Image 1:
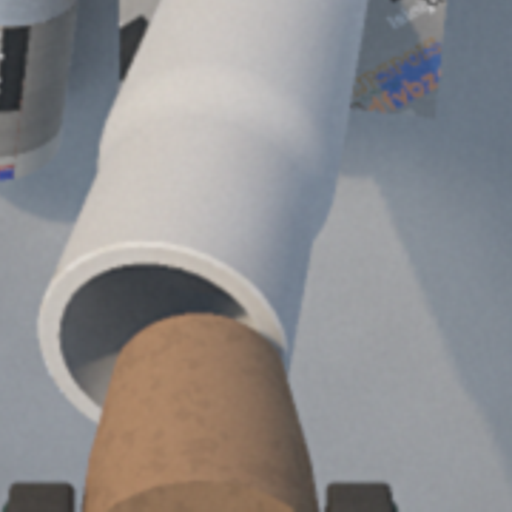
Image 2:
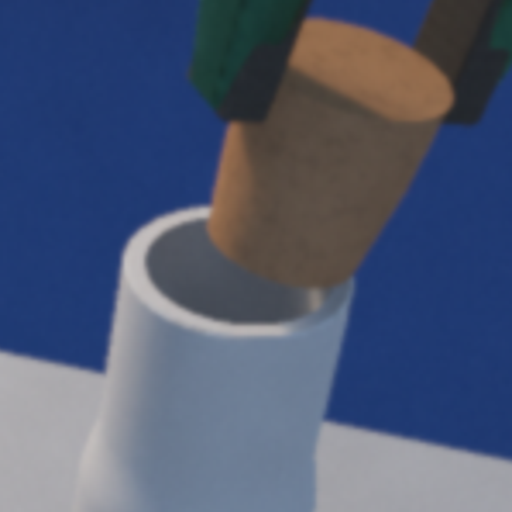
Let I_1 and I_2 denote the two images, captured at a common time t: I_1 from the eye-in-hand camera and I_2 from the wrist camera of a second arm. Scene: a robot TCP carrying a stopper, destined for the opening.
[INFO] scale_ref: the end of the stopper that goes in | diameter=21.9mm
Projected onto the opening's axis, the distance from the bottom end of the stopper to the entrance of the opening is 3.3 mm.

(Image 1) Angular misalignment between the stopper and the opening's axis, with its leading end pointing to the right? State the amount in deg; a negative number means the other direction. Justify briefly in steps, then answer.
Leading end at (199, 384)
10 mm back along its center line: (199, 457)
If it were straight, that would be at (180, 455)
The difference has a component of 18.8 px to the right
At about 10.21 px/mm, that's 18.8 / 10.21 = 1.8 mm
Its tail end leans asin(1.8 / 10) = 10° that way, so its leading end points to the left
Answer: -10
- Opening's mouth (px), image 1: (161, 351)
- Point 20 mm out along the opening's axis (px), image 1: (117, 494)
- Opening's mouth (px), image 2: (238, 269)
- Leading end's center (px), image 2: (281, 244)
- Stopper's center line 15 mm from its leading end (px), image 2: (325, 138)
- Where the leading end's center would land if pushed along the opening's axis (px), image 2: (277, 266)
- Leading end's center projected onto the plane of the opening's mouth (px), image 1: (204, 363)
